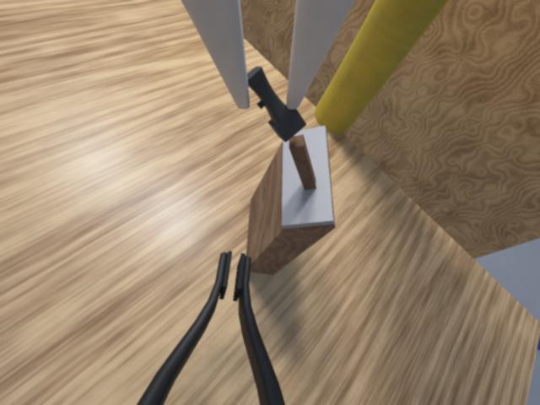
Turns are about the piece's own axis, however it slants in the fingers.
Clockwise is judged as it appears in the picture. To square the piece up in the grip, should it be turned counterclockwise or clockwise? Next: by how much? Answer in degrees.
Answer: Clockwise, 18.6°
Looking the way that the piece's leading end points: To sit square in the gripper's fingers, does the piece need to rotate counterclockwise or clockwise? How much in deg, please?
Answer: Clockwise, 18.6°
